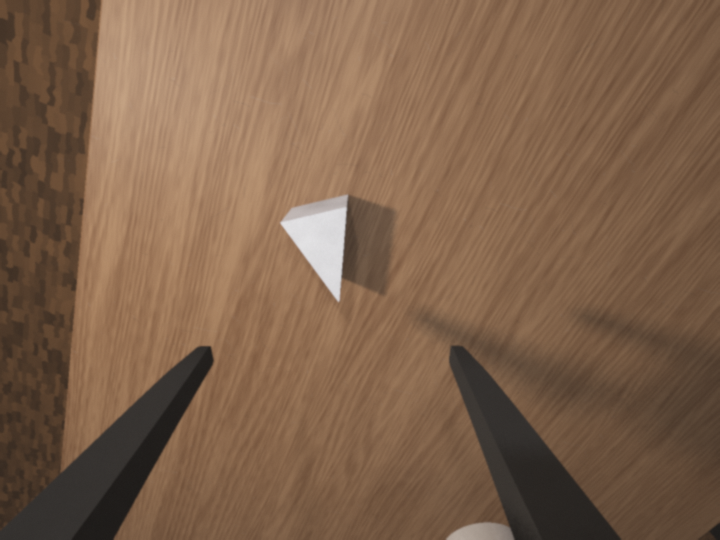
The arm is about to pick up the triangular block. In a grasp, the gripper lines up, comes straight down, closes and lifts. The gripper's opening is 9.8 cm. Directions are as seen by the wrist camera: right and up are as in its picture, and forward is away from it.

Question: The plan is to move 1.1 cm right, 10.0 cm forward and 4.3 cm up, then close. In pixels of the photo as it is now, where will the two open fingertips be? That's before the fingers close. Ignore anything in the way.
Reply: (290, 257) and (428, 257)

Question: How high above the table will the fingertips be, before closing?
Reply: 1.1 cm

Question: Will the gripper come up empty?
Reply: No
